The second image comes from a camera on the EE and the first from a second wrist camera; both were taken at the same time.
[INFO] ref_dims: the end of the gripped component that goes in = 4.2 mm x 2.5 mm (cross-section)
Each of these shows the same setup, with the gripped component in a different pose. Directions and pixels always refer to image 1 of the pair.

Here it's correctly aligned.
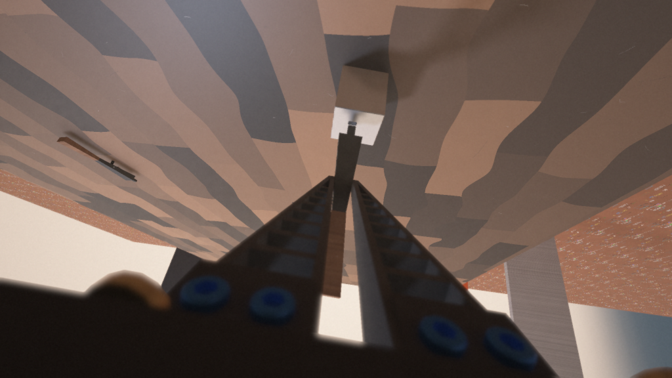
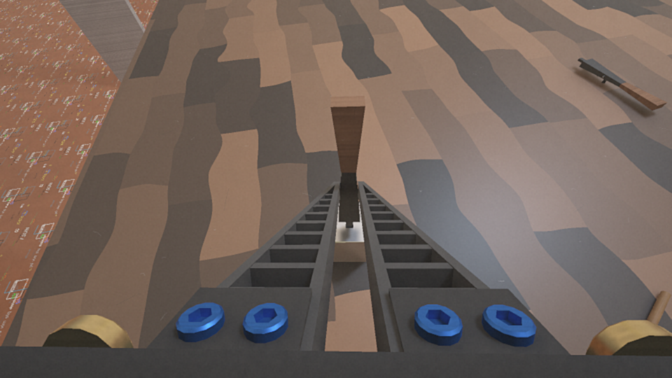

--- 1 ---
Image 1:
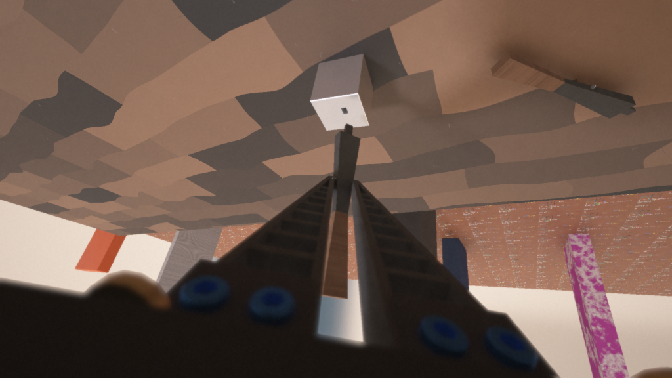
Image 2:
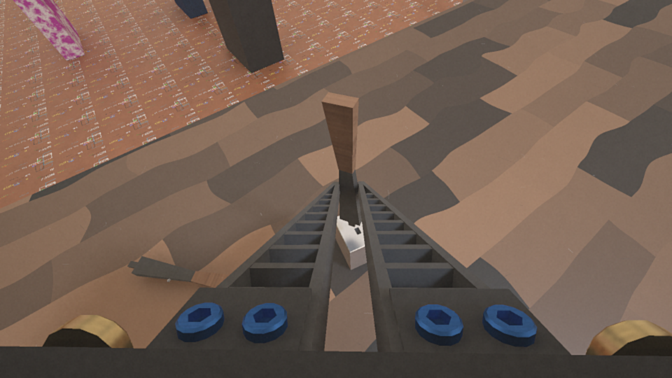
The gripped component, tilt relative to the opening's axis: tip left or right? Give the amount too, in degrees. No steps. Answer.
left, 2 degrees

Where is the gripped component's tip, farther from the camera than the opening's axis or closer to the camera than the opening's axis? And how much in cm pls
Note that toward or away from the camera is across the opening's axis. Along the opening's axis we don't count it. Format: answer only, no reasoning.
closer, 0.14 cm

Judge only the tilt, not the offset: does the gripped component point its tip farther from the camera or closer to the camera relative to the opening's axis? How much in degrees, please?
closer, 1 degree

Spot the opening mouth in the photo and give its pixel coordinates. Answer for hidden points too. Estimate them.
(344, 110)

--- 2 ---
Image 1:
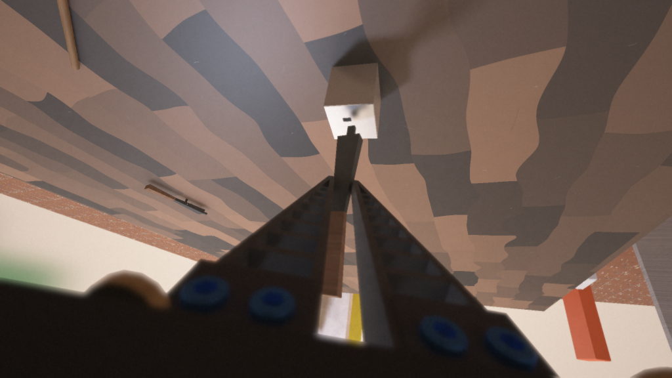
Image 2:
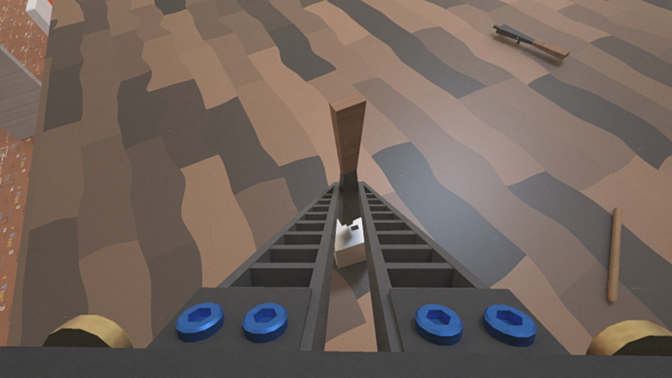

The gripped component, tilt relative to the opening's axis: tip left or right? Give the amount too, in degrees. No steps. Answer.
right, 1 degree

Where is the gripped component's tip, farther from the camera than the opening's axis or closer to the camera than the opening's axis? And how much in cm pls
farther, 0.09 cm

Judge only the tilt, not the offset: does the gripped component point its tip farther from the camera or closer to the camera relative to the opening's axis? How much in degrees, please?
closer, 1 degree

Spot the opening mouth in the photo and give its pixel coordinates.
(347, 119)
